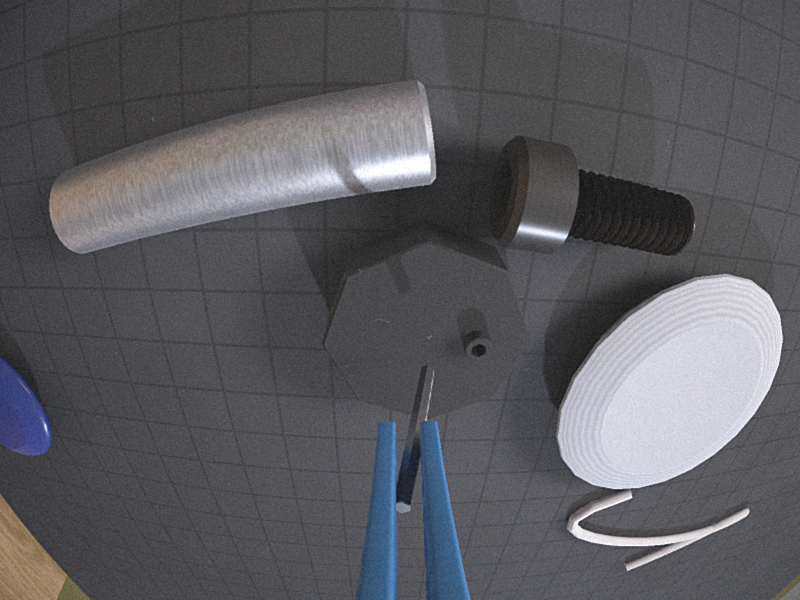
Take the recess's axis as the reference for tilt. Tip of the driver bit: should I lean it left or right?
Left.

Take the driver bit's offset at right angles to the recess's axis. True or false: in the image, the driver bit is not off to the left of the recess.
False

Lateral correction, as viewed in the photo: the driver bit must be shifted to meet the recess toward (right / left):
Right

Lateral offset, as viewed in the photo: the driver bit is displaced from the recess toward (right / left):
Left

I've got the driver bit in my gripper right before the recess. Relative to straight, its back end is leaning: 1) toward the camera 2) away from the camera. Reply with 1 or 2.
1
